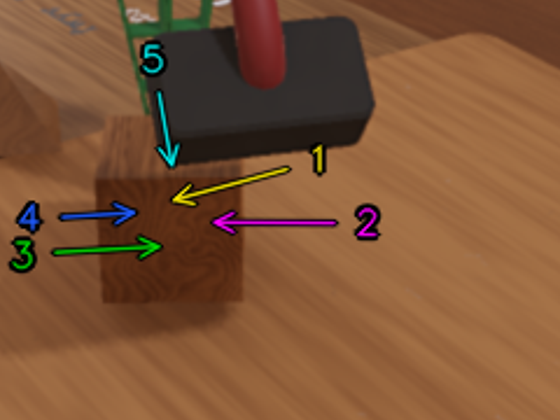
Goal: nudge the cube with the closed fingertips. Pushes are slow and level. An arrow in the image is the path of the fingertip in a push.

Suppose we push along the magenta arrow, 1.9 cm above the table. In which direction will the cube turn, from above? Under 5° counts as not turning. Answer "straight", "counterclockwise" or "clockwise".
straight
